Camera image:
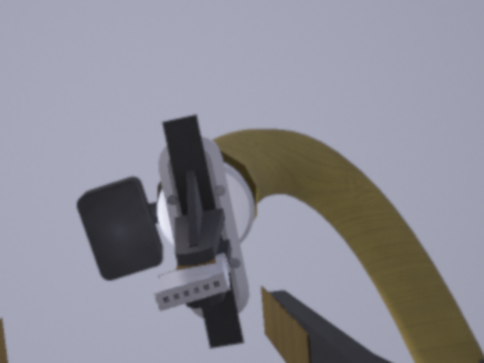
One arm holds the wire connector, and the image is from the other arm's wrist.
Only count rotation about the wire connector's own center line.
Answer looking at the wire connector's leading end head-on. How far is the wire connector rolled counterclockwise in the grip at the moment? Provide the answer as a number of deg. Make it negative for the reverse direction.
7
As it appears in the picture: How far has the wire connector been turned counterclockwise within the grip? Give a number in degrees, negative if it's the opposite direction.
7
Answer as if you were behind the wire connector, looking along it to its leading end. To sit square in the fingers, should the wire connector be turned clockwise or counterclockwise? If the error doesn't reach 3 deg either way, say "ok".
Counterclockwise
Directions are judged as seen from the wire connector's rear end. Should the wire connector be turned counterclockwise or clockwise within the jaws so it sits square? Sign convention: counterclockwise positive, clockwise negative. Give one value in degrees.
7
